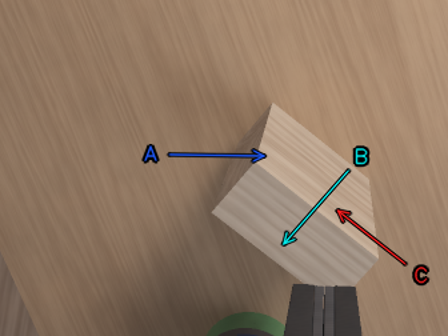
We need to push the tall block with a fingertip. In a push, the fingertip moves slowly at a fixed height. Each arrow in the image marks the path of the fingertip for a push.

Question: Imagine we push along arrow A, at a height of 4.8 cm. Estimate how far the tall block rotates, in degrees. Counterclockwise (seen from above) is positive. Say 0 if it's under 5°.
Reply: -15
